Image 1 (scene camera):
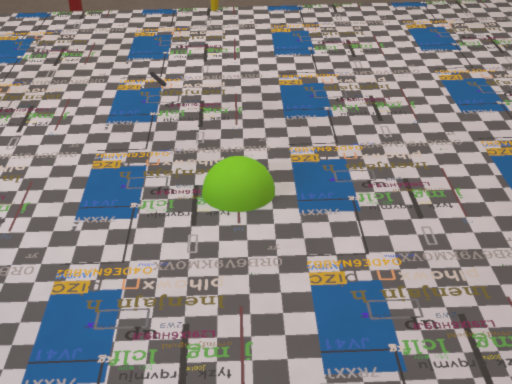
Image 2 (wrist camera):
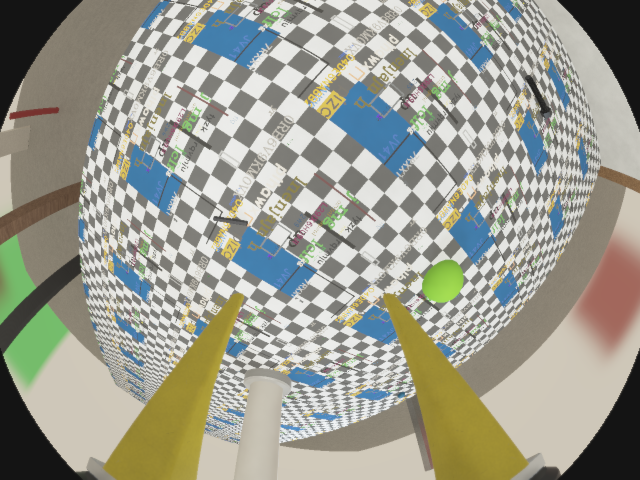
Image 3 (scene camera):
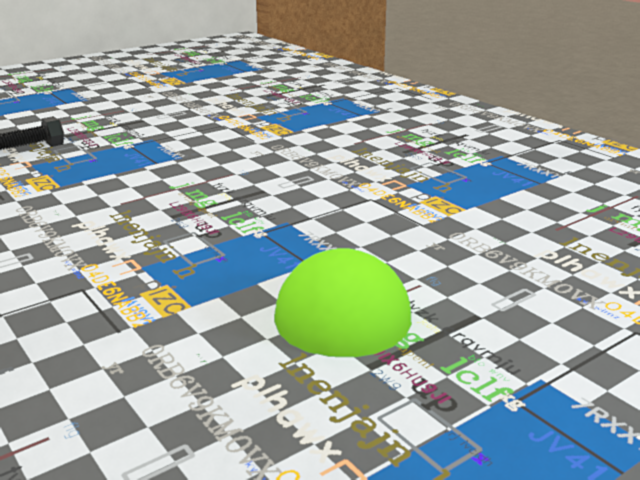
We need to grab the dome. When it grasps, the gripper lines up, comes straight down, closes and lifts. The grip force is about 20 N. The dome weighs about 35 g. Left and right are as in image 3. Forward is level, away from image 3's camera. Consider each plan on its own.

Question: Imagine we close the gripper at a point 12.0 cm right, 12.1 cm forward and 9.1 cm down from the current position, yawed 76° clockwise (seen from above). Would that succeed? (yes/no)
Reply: no

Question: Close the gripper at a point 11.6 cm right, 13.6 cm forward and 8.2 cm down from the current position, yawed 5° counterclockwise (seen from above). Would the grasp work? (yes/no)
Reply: no

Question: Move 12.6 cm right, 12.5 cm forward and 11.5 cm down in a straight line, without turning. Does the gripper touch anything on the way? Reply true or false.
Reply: true

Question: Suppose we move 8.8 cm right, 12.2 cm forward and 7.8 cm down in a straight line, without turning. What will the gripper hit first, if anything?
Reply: Nothing

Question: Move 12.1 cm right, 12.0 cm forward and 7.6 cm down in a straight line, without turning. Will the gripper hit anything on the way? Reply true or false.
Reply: false
